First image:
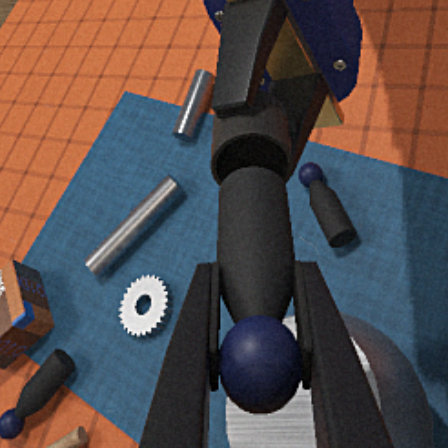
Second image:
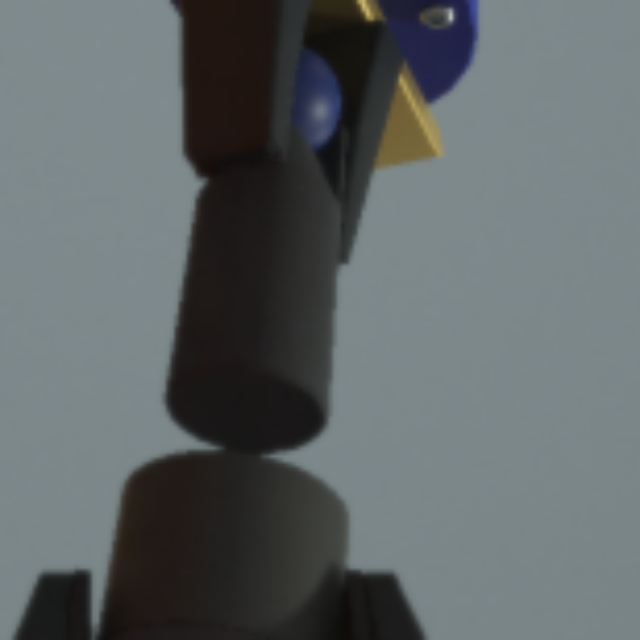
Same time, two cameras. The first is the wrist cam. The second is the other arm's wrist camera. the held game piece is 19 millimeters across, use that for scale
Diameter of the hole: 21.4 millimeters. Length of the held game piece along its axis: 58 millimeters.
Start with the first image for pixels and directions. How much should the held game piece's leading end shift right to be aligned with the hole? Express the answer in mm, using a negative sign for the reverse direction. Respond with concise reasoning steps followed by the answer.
Leading end at [253, 193], hole at [252, 166]
Gap along the axis ≈ 11.3 mm
Pushed straight in, it lands at [251, 166]
Its miss has a component of 0.3 px left
Scale that way ≈ 3.4 px/mm
Offset = 0.3 / 3.4 = 0.1 mm
Answer: 0.1
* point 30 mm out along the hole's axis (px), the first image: [255, 245]
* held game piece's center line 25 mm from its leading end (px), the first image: [256, 265]
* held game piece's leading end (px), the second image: [245, 413]
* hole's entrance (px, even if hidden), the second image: [235, 506]
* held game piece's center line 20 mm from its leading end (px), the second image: [261, 271]
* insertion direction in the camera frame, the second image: [-0.13, 0.67, -0.73]
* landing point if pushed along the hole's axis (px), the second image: [235, 506]
